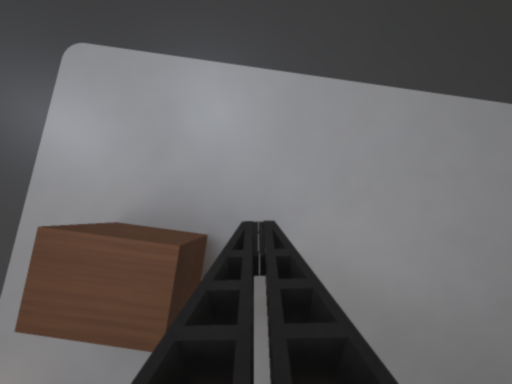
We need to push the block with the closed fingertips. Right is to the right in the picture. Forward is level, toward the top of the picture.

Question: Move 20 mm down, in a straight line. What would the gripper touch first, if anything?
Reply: Nothing

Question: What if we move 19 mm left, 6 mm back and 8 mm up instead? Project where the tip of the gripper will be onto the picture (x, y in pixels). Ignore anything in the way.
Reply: (211, 246)

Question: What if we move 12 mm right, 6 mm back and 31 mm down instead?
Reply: (279, 237)

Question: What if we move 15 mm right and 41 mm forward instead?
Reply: (290, 140)

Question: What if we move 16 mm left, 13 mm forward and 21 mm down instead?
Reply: (228, 203)

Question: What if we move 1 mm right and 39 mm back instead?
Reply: (260, 322)
